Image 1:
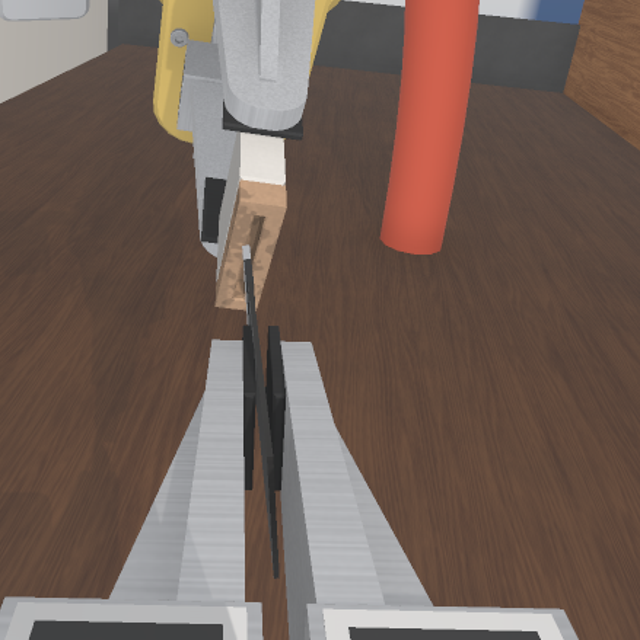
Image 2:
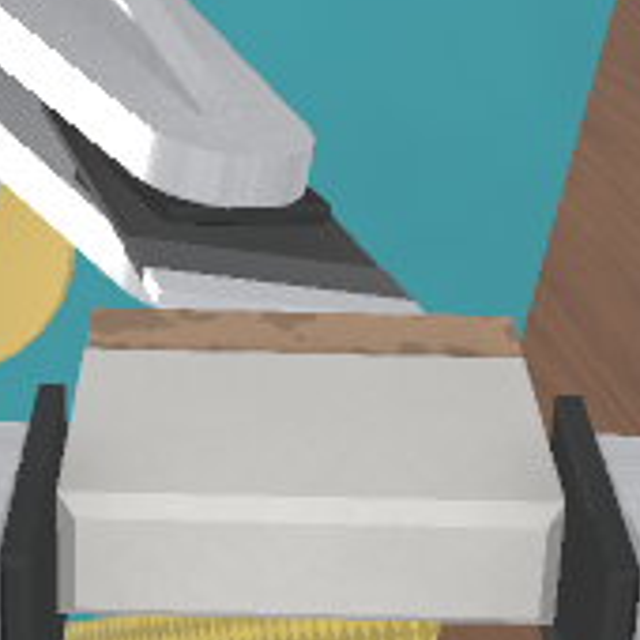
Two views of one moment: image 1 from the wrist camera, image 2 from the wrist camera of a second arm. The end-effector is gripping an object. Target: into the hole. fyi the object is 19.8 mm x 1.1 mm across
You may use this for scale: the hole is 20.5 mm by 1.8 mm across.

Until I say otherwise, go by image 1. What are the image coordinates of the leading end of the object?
[249, 298]
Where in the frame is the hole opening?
[248, 260]
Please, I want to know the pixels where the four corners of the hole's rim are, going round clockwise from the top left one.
[254, 216], [265, 217], [243, 299], [233, 298]
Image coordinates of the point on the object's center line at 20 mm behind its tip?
[258, 382]
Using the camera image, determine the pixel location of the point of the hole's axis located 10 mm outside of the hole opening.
[248, 307]
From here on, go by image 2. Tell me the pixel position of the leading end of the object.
[298, 314]
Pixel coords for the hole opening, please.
[299, 365]
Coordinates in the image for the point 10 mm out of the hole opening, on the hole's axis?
[297, 300]
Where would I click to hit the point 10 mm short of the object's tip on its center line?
[257, 260]
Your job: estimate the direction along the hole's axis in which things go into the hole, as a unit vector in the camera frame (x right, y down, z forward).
[-0.02, 0.39, -0.92]
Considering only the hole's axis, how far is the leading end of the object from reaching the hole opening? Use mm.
8.2 mm
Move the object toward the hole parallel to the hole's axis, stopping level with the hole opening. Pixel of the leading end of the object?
[301, 368]
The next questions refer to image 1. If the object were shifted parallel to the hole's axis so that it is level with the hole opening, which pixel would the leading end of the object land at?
[249, 261]
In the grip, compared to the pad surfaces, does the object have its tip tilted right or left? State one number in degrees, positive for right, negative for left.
-3
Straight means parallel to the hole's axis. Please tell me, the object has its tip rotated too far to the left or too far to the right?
Too far to the left.
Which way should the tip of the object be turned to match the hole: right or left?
Right
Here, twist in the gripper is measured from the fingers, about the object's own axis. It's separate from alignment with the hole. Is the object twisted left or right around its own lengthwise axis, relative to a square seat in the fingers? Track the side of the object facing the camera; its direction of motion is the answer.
Left
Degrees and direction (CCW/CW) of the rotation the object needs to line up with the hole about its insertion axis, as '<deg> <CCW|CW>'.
13 CW
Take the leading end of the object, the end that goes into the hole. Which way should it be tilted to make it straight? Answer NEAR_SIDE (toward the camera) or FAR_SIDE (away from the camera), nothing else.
NEAR_SIDE
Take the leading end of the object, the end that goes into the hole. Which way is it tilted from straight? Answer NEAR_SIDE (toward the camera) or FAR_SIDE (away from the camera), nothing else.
FAR_SIDE
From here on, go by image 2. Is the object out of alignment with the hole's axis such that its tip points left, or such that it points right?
Right
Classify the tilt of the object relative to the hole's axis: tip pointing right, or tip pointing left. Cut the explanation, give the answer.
Right
